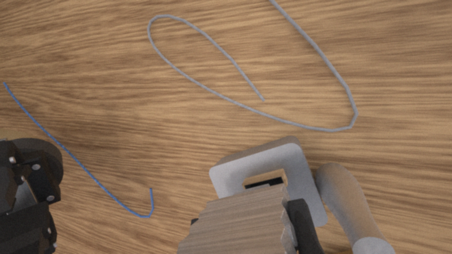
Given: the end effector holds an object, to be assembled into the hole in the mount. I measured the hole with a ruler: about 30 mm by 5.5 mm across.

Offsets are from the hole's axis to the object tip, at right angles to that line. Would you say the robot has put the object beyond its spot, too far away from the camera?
Yes

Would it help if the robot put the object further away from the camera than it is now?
No

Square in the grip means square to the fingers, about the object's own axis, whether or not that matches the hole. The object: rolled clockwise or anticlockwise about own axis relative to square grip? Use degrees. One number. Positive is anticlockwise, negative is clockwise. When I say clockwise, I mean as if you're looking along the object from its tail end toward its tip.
0

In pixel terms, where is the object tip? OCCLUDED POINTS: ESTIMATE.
(252, 190)

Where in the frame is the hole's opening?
(263, 185)

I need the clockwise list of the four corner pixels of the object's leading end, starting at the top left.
(235, 191), (268, 183), (270, 189), (237, 197)

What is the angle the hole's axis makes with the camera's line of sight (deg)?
29

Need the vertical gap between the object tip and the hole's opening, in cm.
0.5

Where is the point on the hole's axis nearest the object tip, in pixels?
(262, 188)

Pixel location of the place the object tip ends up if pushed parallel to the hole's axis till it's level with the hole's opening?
(253, 187)

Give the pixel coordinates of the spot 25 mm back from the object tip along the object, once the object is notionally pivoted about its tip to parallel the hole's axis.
(245, 209)
